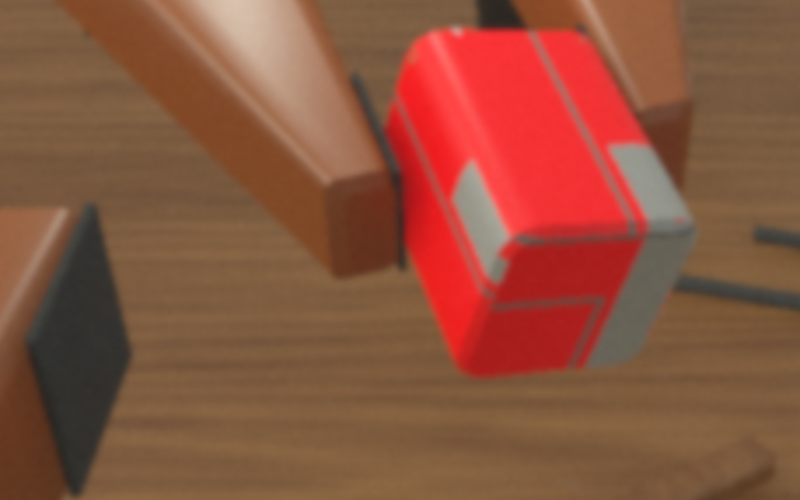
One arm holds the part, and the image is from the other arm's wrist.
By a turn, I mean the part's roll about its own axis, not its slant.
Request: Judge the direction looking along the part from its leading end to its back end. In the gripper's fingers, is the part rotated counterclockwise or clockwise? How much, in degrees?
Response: Clockwise, 15.6°
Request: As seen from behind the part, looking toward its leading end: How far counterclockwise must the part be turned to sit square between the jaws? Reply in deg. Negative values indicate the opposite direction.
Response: -15.6
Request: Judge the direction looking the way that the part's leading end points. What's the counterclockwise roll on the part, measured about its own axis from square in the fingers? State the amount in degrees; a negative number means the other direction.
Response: 15.6
